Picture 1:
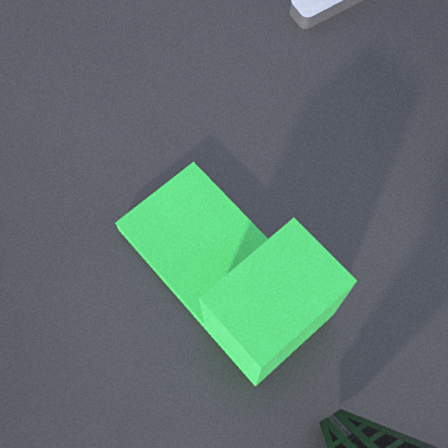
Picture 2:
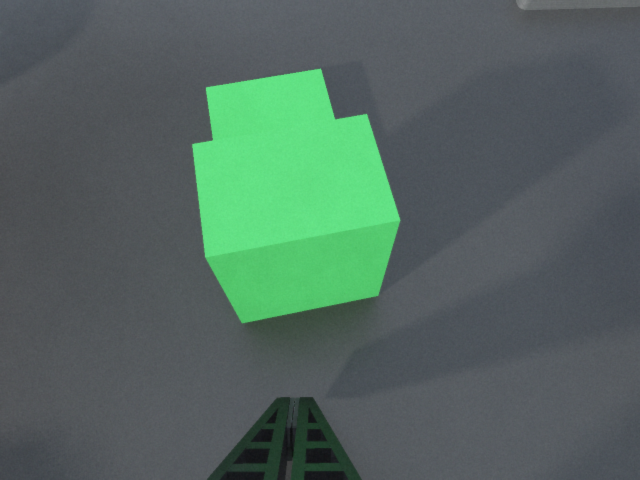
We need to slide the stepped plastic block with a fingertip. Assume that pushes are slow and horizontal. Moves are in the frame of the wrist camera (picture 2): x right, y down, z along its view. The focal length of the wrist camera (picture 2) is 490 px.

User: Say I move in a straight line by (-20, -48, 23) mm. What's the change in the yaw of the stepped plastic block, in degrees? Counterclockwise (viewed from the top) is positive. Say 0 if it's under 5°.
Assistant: -19
